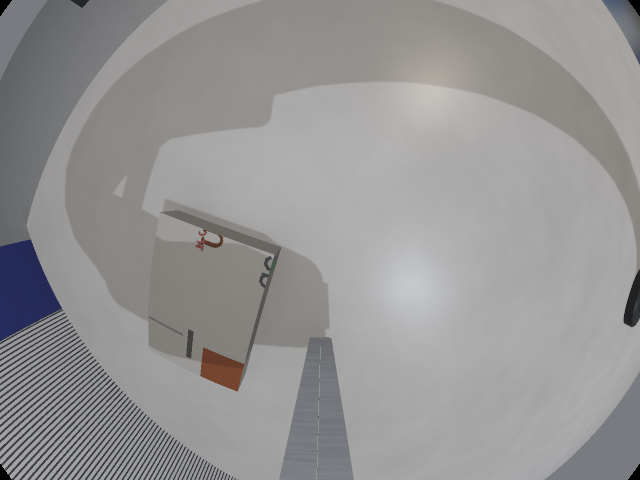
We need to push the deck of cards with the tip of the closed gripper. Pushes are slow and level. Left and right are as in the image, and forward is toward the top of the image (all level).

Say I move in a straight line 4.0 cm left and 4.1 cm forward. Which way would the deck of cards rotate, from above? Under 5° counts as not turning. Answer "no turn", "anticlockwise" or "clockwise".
anticlockwise

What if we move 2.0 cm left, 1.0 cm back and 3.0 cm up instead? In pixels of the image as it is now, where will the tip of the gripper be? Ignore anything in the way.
(278, 392)

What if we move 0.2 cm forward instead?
(320, 341)
